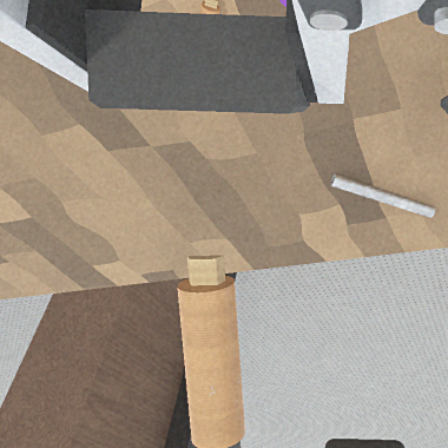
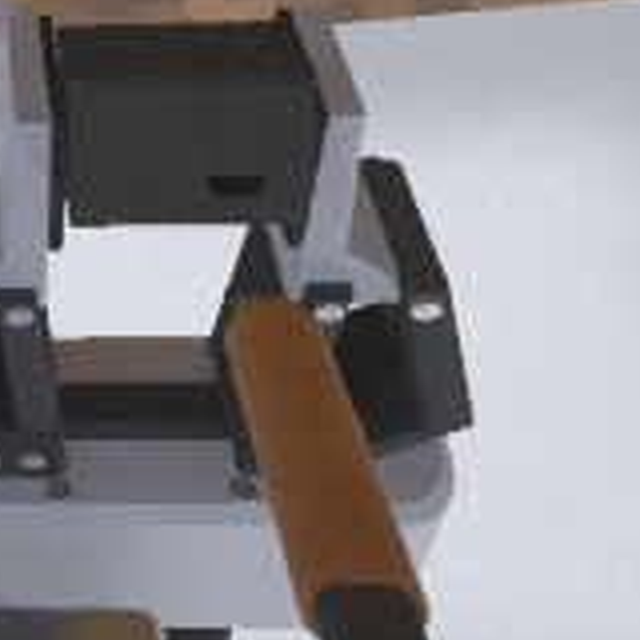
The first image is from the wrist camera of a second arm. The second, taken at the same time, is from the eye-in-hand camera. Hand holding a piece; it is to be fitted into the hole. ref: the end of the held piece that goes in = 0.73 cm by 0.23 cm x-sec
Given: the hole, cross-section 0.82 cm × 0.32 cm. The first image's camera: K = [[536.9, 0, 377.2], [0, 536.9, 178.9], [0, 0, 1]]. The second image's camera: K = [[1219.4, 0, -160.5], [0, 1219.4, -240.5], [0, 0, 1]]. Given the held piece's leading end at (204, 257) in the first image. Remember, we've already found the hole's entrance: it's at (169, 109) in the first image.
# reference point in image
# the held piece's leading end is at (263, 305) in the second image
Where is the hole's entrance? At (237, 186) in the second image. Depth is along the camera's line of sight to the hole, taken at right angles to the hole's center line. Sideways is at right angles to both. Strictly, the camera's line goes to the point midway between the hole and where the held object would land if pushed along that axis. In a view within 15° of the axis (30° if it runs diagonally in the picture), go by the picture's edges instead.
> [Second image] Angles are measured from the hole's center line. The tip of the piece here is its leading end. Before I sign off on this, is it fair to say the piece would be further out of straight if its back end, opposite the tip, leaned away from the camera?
No
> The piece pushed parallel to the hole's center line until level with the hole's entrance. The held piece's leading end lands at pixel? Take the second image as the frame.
(207, 157)
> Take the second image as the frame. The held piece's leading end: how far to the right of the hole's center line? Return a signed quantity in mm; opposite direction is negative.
-2.5
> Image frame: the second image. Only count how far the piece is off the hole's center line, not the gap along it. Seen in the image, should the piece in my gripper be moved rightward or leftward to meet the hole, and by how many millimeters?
Rightward, 2.5 mm
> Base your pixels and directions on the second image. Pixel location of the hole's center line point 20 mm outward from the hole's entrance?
(277, 284)
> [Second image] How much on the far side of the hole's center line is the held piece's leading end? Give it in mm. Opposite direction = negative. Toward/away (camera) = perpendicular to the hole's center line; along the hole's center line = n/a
-6.0
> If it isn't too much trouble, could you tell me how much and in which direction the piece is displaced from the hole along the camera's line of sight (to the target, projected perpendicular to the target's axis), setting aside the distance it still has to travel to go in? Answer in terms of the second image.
6.0 mm toward the camera
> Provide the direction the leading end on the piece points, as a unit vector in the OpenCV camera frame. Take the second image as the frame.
[0.11, -0.25, 0.96]
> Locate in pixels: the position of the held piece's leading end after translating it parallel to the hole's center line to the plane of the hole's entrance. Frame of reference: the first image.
(201, 109)
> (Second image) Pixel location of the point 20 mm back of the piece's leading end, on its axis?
(306, 436)
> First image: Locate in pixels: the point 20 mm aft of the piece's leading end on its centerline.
(211, 349)
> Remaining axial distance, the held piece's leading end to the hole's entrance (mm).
29.2 mm
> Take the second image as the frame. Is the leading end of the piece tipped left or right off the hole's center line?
right
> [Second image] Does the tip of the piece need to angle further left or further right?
Further left
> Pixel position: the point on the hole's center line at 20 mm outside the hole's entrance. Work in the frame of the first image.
(172, 216)
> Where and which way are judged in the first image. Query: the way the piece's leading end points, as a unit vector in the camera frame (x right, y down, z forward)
[-0.02, -0.98, -0.19]
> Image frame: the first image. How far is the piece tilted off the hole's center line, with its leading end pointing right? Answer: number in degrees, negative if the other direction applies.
-4
